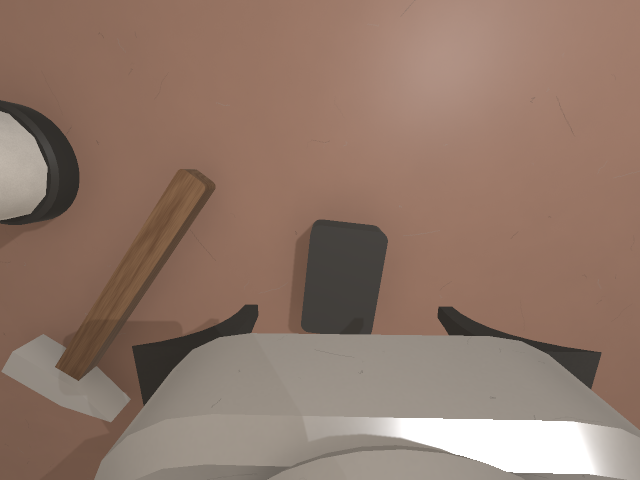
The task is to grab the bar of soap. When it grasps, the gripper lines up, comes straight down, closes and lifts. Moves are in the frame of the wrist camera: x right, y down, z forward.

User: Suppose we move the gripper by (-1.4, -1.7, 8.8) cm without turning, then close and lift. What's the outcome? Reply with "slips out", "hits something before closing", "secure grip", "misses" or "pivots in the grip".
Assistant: hits something before closing

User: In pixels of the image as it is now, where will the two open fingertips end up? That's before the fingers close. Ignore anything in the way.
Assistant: (265, 261) and (374, 261)

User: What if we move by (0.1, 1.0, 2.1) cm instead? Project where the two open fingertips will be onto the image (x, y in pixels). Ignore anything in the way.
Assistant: (267, 317) and (422, 319)

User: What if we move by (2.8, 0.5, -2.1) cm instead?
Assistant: (313, 333) and (528, 336)

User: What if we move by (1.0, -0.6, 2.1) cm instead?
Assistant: (283, 290) and (439, 292)

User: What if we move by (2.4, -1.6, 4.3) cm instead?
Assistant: (308, 268) and (445, 269)
